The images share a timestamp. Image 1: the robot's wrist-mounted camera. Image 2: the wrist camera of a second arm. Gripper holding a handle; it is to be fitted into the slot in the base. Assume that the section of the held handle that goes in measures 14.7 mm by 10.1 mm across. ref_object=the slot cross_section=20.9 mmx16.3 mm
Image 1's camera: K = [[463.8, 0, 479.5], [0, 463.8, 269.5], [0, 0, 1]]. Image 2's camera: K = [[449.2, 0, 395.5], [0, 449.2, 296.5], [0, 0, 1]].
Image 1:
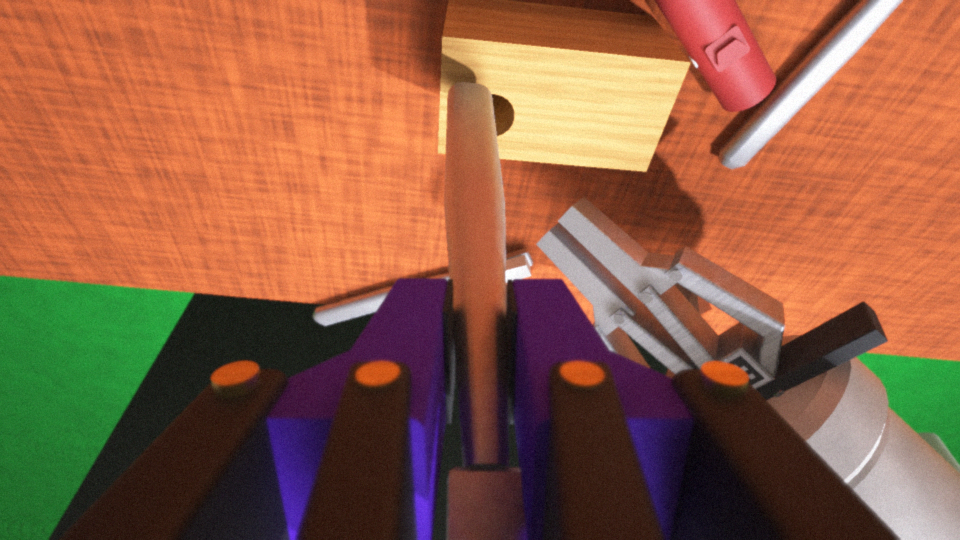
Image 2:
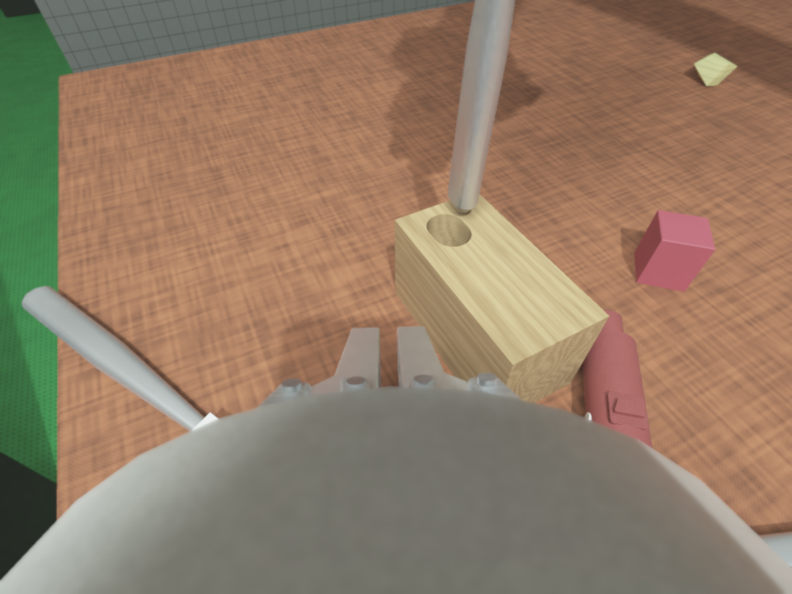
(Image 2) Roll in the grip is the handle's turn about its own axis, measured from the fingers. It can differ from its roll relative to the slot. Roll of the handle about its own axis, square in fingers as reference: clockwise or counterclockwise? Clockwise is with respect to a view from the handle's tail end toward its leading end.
clockwise

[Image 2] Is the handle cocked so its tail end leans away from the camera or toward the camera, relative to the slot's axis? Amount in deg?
toward, 1.7 degrees

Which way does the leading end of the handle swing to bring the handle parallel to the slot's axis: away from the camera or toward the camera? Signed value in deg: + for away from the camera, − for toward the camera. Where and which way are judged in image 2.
-1.7

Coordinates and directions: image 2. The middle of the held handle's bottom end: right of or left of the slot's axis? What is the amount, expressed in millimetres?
right, 3.9 mm

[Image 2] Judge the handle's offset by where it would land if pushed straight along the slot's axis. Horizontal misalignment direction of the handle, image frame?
right

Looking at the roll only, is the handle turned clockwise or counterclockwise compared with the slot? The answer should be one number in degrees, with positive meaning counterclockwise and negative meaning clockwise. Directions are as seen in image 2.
-1.7

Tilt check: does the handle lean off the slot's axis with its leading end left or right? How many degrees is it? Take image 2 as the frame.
left, 1.5 degrees

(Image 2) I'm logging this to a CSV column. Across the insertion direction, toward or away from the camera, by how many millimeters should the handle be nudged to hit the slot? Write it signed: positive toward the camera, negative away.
11.0

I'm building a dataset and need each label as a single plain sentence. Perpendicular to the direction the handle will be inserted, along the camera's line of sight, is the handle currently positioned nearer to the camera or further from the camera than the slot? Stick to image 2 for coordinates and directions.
It is positioned further from the camera.
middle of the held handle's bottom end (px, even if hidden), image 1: (469, 92)
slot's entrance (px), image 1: (485, 115)
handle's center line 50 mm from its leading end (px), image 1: (473, 177)
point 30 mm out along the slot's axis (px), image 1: (485, 161)
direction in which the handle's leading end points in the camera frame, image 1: [-0.04, -0.71, 0.71]
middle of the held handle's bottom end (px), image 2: (461, 205)
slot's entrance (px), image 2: (448, 229)
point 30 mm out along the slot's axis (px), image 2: (455, 167)
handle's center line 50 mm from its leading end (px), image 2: (480, 89)
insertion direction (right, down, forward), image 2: [0.01, 0.65, 0.76]
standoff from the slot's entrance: 4.4 mm
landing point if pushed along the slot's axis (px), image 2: (460, 214)
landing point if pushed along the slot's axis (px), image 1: (469, 87)

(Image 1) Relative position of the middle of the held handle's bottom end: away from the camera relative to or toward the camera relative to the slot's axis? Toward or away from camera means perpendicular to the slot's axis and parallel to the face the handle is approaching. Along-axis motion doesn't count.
toward

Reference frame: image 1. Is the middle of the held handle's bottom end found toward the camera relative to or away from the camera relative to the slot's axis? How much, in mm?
toward, 10.2 mm
